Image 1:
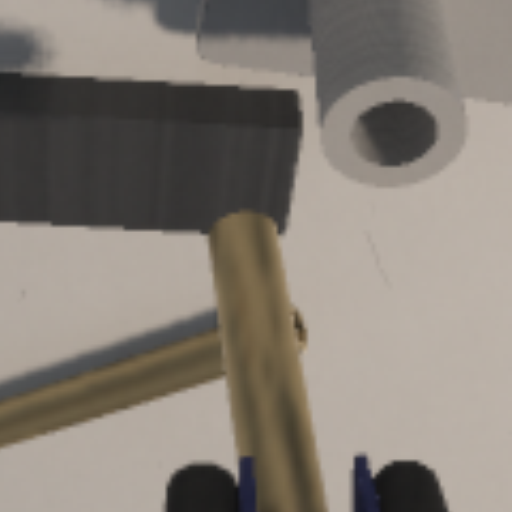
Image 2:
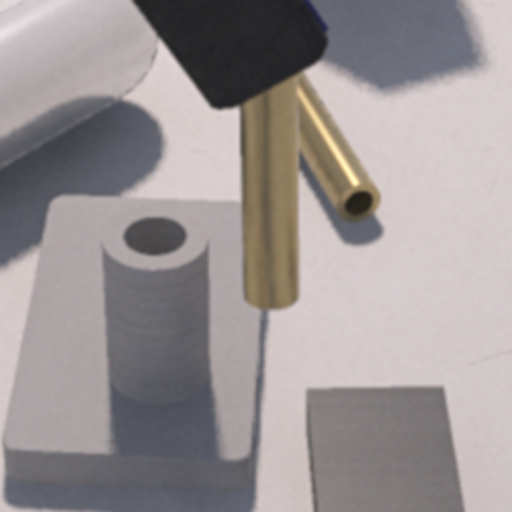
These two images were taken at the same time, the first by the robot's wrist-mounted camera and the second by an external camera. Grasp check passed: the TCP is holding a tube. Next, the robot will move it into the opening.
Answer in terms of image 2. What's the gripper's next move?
Tilt the tube's rear end 6 deg closer to the camera, pivoting on its tip. Move the tube 19 mm left and 16 mm farther from the camera. Then slide it straight in.

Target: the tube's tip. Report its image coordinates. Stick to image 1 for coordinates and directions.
[242, 236]

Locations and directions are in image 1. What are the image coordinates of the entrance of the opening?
[394, 134]

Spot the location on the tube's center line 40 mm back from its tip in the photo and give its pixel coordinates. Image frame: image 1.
[284, 502]

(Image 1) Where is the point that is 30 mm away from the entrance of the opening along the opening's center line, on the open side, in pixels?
[420, 329]

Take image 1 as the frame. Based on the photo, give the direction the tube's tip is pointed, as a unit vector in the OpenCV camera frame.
[-0.10, -0.66, 0.74]

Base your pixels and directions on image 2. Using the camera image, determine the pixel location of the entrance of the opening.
[155, 236]

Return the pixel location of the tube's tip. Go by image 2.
[271, 294]

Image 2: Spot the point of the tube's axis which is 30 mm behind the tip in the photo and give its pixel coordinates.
[269, 130]

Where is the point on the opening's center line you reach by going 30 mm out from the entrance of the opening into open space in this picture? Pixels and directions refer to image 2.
[150, 86]

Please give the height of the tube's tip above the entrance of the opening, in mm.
1 mm

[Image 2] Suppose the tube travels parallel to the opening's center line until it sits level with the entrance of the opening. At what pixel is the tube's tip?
[271, 297]

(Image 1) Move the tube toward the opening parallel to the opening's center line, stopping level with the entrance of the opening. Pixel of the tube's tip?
[242, 233]
